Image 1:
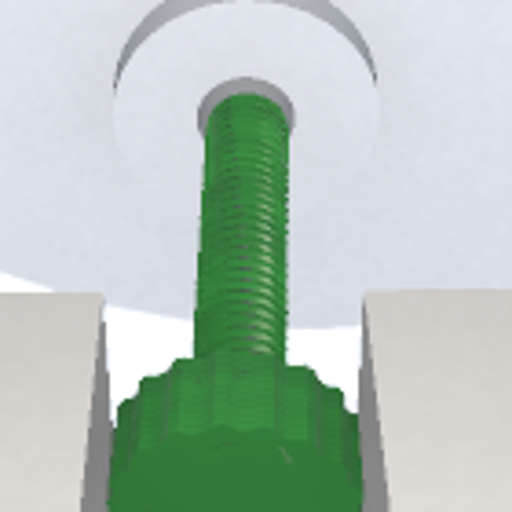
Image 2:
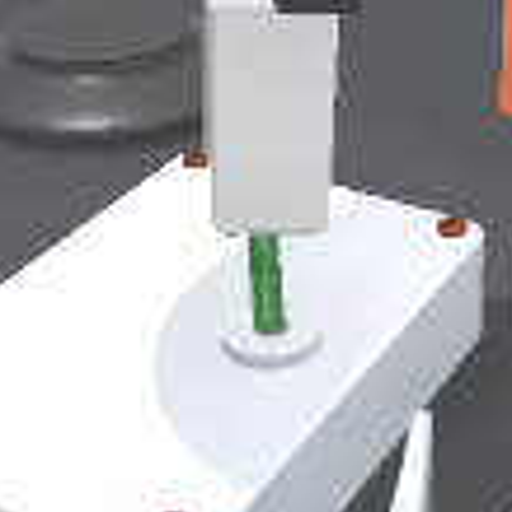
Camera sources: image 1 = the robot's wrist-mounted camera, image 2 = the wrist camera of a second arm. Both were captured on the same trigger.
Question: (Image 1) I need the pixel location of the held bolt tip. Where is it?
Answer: (247, 125)

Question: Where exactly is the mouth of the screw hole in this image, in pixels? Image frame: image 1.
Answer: (245, 119)

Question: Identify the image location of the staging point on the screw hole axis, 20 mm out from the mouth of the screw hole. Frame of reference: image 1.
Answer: (250, 343)

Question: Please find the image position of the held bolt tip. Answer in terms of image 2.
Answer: (269, 326)

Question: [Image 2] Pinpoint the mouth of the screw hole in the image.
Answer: (271, 326)

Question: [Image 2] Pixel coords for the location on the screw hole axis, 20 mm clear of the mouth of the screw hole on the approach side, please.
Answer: (264, 220)

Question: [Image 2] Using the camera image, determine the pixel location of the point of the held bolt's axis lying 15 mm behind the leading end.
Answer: (263, 246)

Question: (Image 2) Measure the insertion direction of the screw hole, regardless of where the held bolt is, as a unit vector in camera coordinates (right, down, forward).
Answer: [-0.03, 0.84, 0.54]

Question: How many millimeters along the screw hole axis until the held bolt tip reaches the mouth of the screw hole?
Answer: 0 mm

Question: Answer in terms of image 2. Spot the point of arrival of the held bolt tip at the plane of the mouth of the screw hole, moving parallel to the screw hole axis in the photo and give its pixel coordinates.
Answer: (269, 327)

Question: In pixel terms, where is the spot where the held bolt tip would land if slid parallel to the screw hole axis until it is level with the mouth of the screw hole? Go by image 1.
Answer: (247, 123)
